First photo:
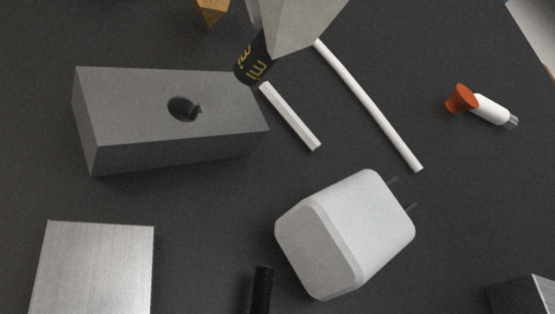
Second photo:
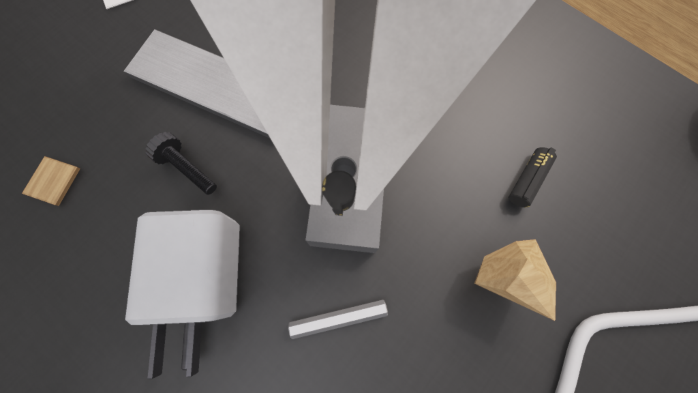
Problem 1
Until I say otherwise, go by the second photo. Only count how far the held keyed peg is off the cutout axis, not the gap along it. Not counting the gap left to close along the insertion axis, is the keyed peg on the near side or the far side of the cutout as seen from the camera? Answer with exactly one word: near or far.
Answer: near
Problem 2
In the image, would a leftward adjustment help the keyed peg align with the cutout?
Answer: No
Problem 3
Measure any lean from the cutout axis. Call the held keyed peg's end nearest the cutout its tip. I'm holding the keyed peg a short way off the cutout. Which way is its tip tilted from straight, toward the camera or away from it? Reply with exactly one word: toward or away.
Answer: away
